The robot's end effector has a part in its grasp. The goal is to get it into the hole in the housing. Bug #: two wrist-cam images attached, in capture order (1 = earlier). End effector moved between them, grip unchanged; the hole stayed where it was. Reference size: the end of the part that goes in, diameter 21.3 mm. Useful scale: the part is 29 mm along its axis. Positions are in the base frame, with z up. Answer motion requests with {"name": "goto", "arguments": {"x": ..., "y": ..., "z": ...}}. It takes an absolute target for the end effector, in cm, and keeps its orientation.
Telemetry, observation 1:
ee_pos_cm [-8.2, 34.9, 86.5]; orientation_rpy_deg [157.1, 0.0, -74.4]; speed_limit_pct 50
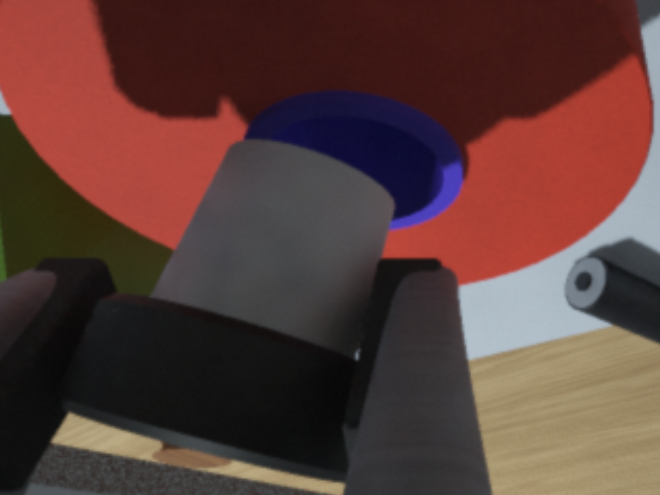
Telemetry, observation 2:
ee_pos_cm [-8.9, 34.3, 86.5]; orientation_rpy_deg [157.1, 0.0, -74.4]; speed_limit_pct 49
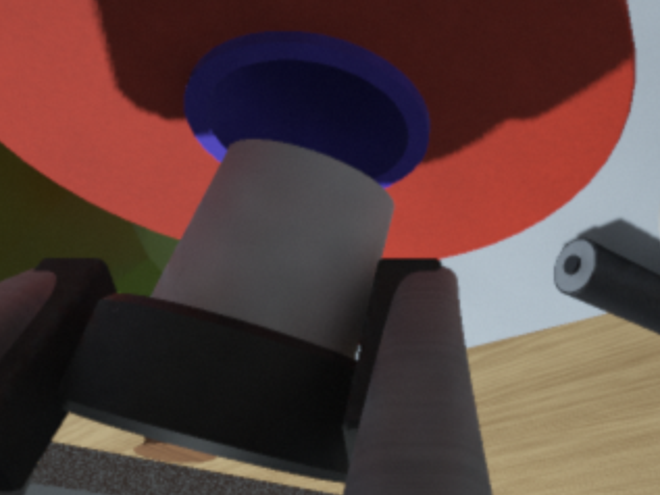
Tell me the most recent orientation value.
[157.1, 0.0, -74.4]
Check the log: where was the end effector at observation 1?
[-8.2, 34.9, 86.5]
